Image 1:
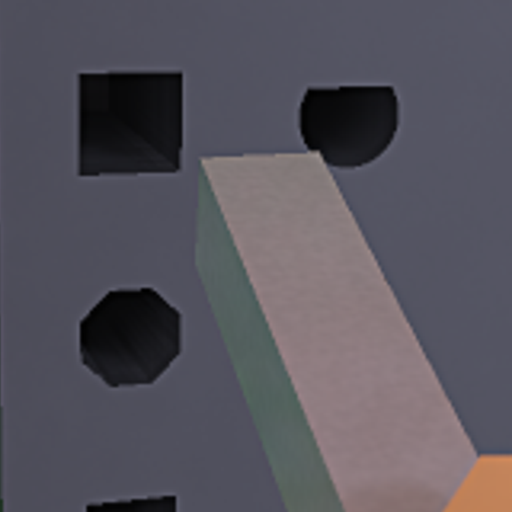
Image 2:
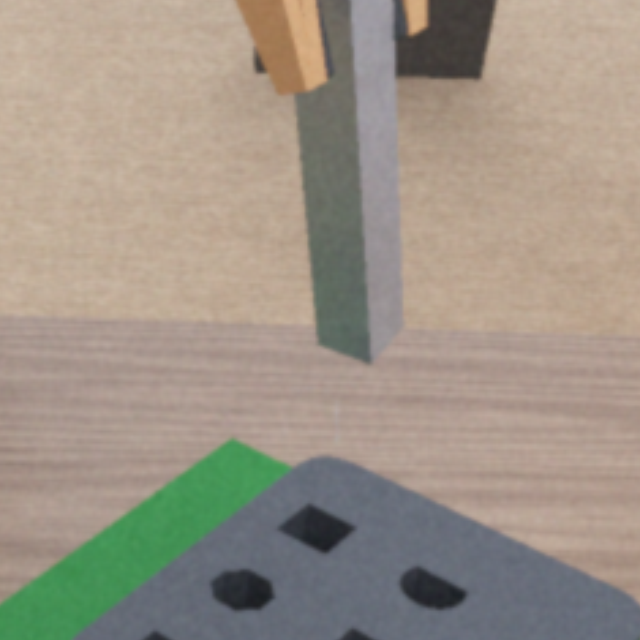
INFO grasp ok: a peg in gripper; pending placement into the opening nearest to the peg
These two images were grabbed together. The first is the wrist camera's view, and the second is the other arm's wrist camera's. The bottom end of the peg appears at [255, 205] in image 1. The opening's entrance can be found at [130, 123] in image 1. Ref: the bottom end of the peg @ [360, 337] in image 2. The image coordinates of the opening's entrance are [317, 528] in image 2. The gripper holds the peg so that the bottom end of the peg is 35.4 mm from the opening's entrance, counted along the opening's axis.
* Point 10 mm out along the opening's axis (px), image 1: [155, 144]
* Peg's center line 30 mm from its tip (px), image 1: [362, 445]
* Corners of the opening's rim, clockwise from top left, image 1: [78, 73], [181, 71], [181, 171], [78, 176]
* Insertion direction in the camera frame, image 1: [-0.40, -0.21, 0.89]
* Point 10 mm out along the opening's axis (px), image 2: [325, 477]
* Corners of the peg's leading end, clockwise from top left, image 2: [351, 312], [399, 329], [370, 364], [321, 346]
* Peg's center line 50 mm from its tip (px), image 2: [341, 30]
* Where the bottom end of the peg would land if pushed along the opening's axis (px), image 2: [326, 532]
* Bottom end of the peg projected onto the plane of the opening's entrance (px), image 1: [149, 120]

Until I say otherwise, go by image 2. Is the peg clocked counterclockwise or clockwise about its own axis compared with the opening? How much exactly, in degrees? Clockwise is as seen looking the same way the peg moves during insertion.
Counterclockwise, 2 deg

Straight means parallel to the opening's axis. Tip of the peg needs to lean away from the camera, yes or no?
No

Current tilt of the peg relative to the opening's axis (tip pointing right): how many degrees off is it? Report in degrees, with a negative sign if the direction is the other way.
10

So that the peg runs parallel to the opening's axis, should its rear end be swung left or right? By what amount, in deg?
Right, 10 deg

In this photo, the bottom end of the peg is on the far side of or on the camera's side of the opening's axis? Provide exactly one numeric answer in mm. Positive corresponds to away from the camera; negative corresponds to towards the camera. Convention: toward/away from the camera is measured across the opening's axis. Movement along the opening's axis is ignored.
-0.6

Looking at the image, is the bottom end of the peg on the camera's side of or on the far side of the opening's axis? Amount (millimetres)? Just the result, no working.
Camera's side, 0.6 mm
